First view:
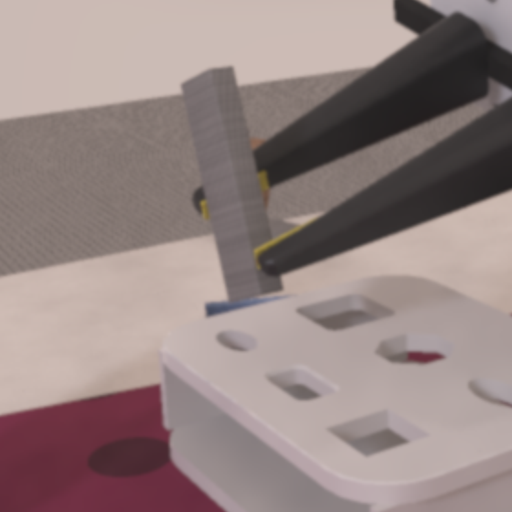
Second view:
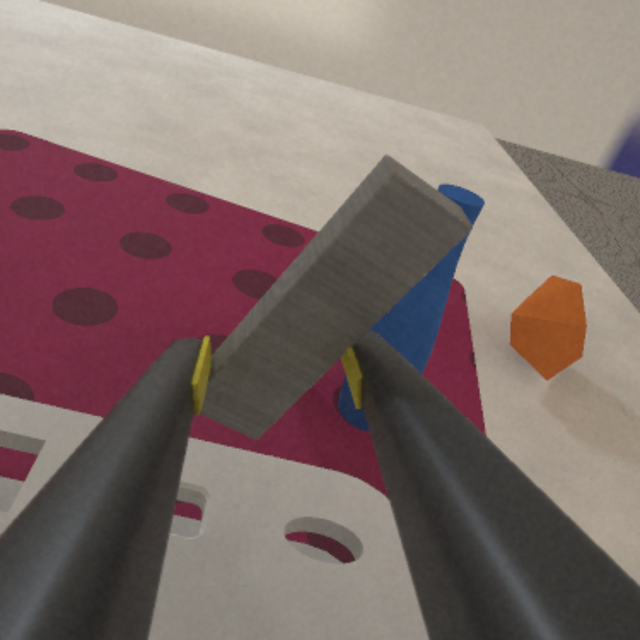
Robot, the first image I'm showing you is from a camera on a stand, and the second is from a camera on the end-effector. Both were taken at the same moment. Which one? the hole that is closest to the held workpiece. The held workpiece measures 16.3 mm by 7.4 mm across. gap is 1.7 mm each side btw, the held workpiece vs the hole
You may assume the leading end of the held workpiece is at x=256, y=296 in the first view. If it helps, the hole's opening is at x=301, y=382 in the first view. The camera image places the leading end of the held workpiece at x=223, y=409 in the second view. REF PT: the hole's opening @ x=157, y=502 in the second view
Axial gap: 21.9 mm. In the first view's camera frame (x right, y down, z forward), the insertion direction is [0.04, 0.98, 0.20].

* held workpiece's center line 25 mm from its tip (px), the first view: x=234, y=200
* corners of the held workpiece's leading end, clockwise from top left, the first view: x=227, y=303, x=252, y=297, x=285, y=290, x=260, y=296
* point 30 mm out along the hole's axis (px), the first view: x=294, y=268
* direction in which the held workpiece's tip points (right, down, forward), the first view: [0.23, 0.97, -0.12]
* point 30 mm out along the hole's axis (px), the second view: x=182, y=394
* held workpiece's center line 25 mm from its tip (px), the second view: x=300, y=328
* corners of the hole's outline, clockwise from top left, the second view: x=117, y=470, x=208, y=490, x=200, y=537, x=101, y=515
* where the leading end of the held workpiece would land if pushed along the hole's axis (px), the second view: x=202, y=483
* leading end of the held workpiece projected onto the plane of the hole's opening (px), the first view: x=261, y=378
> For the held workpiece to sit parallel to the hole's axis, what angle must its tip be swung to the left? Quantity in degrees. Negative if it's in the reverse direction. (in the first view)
9
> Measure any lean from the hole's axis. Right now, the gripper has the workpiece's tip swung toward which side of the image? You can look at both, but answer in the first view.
Right
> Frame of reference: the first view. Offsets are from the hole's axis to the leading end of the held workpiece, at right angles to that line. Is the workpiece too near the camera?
No
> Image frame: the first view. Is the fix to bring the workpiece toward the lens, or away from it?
Toward the lens, 4.1 mm.
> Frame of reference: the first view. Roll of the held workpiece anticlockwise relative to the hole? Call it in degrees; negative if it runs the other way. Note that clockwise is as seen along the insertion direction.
5
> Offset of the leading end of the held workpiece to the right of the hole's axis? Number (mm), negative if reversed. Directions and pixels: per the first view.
-10.0
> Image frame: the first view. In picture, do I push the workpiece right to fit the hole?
Yes
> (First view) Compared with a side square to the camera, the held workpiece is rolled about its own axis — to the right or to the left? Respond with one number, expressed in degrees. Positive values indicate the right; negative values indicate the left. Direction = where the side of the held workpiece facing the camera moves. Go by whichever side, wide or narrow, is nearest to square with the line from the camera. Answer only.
31
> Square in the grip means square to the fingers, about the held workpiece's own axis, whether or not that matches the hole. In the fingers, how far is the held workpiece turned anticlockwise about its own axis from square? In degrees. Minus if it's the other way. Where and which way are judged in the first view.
0
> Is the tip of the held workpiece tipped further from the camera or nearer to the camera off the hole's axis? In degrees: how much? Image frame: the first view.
19° nearer
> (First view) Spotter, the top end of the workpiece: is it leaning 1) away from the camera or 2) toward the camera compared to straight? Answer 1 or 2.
1
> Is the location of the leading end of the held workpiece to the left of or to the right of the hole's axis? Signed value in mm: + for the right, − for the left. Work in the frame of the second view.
8.1
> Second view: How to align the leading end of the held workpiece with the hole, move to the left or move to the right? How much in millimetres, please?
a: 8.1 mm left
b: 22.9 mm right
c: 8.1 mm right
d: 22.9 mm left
a
